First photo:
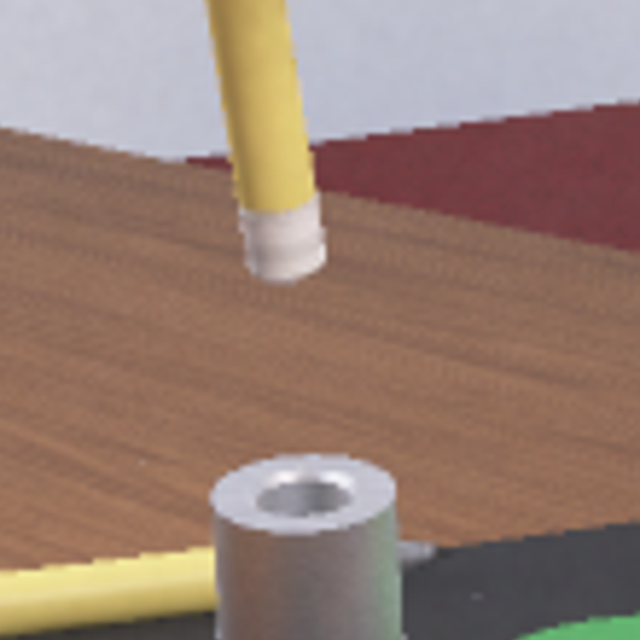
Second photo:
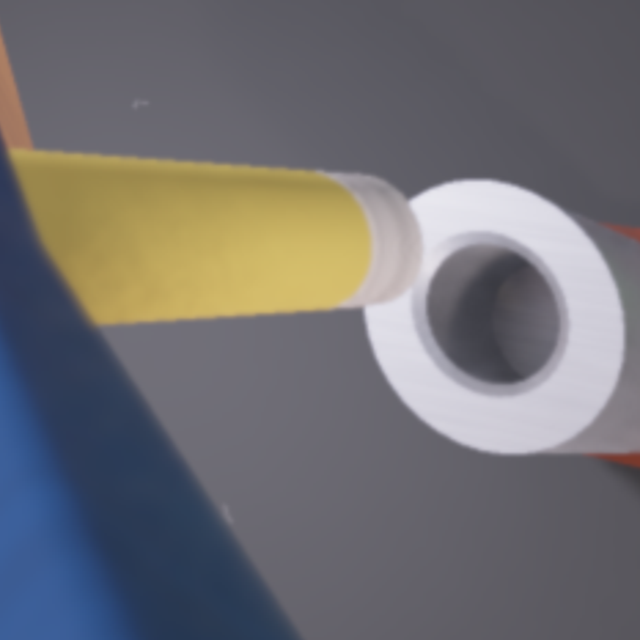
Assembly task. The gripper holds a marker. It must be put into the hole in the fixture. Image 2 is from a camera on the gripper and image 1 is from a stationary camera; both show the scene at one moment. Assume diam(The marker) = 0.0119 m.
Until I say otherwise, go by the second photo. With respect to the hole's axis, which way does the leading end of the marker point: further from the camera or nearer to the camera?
Nearer
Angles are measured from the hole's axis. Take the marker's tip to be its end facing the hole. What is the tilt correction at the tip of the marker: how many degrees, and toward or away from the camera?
4° away from the camera
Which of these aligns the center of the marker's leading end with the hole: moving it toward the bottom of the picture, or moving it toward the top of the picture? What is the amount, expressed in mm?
Down, 4.1 mm
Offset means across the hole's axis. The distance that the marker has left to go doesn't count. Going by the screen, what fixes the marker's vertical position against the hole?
Bring it lower
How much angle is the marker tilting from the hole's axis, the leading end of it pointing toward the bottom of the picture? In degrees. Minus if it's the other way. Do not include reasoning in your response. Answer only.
-6
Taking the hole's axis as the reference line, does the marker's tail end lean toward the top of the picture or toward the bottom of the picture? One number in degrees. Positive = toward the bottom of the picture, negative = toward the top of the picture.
6
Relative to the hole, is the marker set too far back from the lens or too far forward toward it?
Too far back from the lens, 1.4 mm.
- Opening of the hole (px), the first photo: (303, 492)
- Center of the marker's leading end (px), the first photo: (288, 267)
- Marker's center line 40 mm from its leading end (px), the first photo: (249, 27)
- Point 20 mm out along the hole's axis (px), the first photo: (296, 372)
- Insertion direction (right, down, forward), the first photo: [0.06, 0.96, 0.28]
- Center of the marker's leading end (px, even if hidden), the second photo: (369, 239)
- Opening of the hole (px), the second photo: (487, 311)
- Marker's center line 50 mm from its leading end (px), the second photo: (73, 238)
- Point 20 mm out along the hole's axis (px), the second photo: (429, 298)
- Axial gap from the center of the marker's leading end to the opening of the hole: 35.5 mm
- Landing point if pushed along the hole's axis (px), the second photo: (479, 271)
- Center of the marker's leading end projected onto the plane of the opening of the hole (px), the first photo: (300, 481)
